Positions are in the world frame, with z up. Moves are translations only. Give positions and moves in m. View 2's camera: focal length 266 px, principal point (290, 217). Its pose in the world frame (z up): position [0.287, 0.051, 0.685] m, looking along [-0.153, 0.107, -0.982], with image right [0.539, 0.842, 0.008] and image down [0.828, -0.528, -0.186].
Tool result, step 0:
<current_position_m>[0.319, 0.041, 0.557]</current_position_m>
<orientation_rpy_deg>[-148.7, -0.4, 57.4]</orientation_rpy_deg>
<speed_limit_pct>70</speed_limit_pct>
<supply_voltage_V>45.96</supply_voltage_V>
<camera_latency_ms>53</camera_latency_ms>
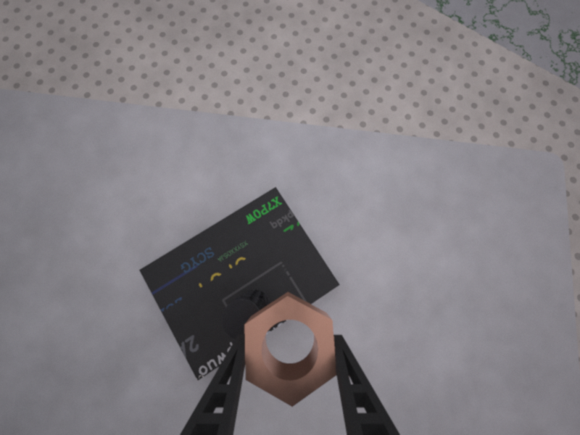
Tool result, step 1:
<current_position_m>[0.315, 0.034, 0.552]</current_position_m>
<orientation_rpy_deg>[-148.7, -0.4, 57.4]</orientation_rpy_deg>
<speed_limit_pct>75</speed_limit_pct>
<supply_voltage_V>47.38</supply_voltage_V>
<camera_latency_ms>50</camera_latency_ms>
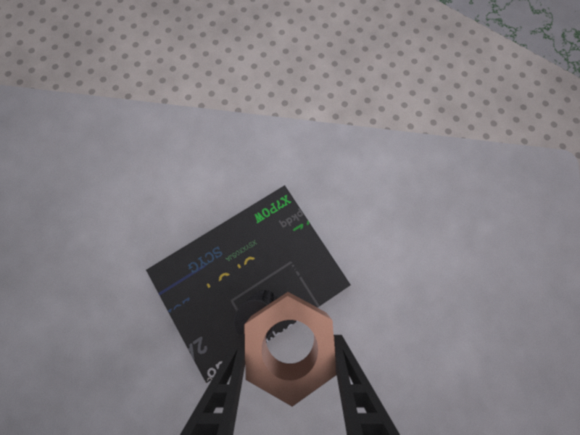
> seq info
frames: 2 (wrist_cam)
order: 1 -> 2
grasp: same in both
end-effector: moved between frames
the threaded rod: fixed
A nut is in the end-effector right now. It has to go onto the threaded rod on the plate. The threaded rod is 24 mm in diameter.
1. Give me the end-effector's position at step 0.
[0.319, 0.041, 0.557]
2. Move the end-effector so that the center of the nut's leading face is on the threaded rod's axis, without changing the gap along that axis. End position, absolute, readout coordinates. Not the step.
[0.300, 0.021, 0.552]
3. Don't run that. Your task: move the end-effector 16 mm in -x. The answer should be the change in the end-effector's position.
[-0.016, 0.000, 0.000]
